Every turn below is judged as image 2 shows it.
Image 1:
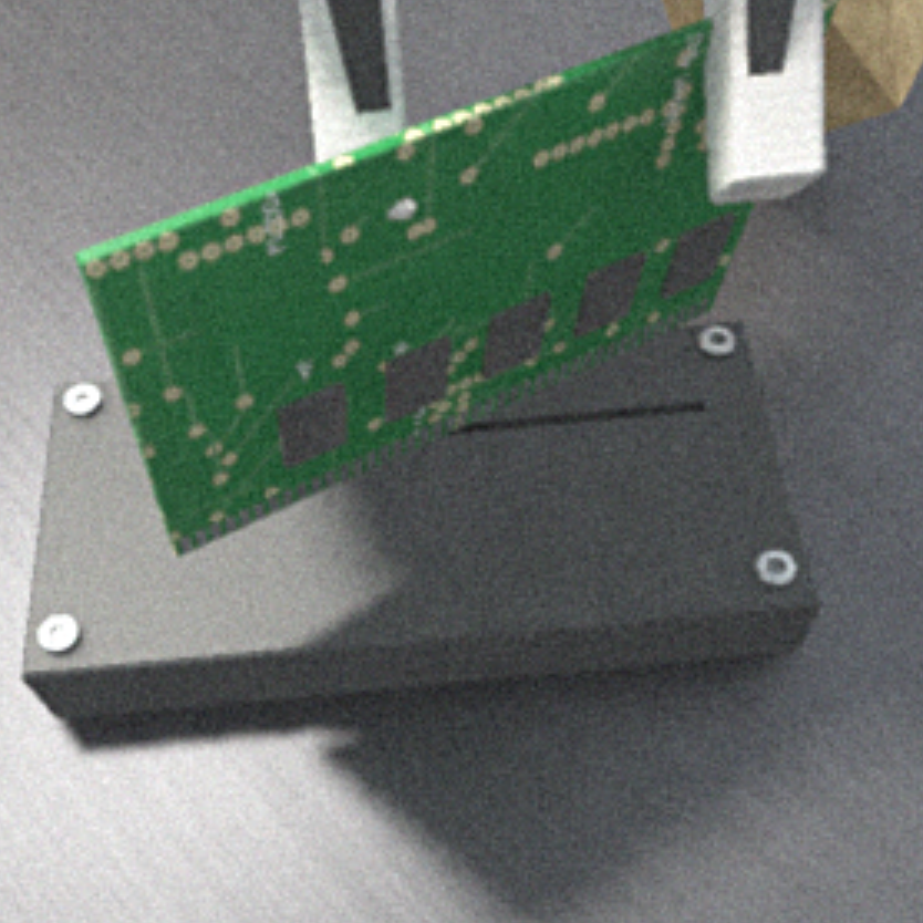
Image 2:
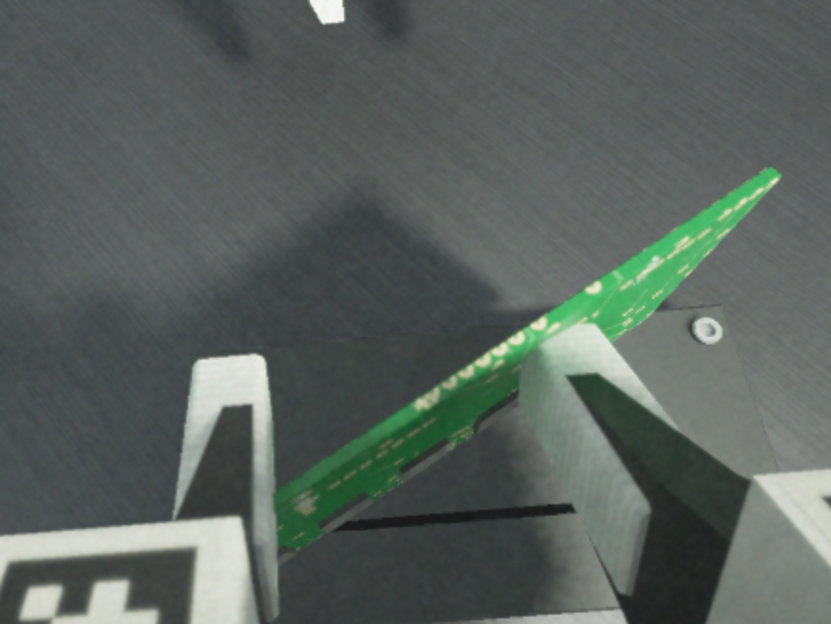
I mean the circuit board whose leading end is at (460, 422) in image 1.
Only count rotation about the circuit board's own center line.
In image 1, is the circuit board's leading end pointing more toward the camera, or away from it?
away

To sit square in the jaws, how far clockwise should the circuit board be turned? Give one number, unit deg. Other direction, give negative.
26

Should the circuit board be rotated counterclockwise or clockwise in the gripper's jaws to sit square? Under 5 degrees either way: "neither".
clockwise
